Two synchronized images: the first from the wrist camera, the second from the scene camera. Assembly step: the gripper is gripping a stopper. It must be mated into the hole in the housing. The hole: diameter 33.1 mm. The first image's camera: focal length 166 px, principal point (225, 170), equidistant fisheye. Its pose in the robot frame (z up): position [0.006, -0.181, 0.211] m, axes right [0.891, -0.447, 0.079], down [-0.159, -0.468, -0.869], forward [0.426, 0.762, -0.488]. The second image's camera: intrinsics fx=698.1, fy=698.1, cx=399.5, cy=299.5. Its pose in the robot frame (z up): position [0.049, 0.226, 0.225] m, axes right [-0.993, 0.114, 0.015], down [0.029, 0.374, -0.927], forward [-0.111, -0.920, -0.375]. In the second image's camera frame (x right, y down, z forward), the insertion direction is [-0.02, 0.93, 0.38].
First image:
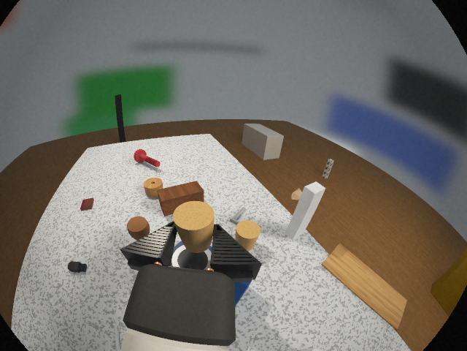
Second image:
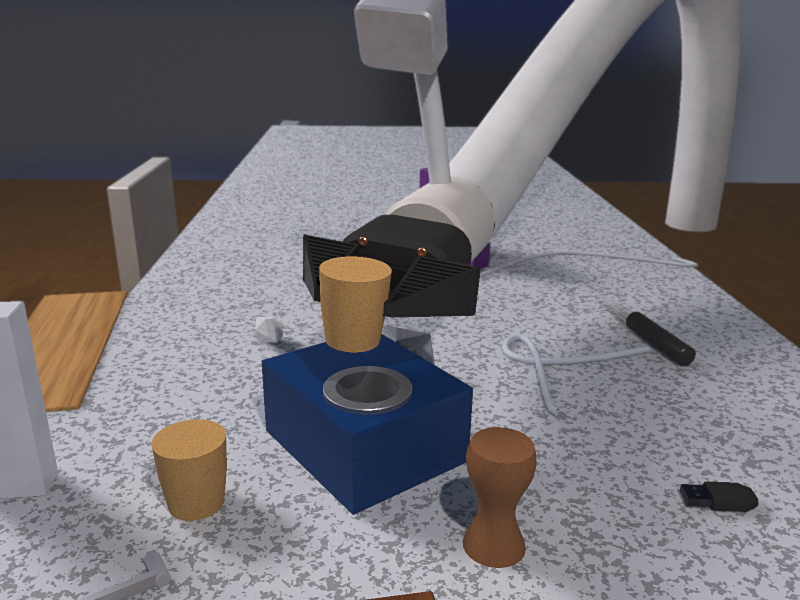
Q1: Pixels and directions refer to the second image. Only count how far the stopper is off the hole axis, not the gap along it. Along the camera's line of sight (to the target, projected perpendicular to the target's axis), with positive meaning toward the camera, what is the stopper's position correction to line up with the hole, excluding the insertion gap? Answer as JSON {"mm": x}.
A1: {"mm": -3}

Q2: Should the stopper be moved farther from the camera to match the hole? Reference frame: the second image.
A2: Yes

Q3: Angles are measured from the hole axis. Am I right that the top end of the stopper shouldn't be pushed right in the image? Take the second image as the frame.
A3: Yes

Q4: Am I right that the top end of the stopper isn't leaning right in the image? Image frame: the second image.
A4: No

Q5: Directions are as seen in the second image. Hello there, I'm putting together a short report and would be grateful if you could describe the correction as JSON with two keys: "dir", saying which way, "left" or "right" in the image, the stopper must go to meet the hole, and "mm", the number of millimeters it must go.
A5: {"dir": "right", "mm": 7}

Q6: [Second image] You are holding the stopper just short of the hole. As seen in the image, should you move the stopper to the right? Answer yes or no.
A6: Yes
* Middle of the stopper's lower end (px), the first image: (197, 241)
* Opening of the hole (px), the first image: (192, 259)
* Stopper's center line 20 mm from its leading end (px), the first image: (195, 228)
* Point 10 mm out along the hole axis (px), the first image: (192, 255)
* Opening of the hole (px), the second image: (367, 386)
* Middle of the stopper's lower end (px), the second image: (352, 339)
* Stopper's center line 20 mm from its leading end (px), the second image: (354, 302)
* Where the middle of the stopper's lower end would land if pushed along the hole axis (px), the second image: (353, 389)
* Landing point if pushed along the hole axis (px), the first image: (198, 255)

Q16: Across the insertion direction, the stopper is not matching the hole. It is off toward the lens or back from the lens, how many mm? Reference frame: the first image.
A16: Back from the lens, 4 mm.

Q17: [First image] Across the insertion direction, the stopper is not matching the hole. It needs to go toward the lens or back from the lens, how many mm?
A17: Toward the lens, 4 mm.
